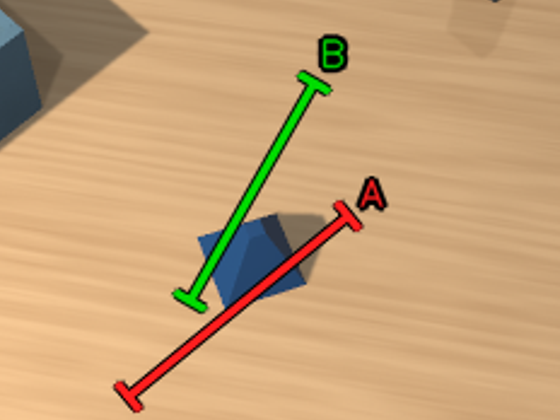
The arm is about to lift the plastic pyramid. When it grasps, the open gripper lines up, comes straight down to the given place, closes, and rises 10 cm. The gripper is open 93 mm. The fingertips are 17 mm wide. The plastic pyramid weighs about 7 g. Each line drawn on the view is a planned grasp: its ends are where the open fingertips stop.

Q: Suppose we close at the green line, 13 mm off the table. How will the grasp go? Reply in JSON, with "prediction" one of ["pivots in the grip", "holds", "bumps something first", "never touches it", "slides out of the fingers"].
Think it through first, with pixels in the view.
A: Open fingertips: (190, 300) and (314, 83)
Way in: clear.
The fingers overlap it by 10 mm from their tips.
They meet a corner or a slope.
That's too steep for friction to hold.
Answer: {"prediction": "slides out of the fingers"}
